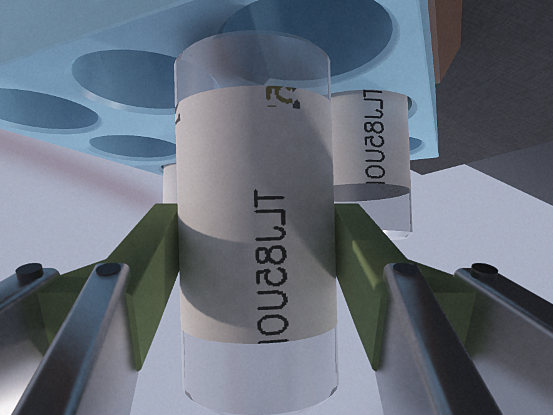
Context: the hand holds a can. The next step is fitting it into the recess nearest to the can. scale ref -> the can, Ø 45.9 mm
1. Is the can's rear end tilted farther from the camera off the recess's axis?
Yes

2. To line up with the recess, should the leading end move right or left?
Right

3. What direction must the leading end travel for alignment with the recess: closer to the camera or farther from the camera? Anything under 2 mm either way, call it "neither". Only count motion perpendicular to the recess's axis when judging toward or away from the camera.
neither

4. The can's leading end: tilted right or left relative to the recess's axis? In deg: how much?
Left, 1 deg

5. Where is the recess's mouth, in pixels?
[305, 49]

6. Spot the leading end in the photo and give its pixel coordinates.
[252, 63]

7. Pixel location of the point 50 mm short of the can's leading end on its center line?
[256, 230]

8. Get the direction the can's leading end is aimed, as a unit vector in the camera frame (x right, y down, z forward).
[-0.03, -1.00, 0.00]

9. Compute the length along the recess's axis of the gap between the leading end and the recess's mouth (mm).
3 mm

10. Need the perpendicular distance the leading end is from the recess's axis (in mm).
16 mm
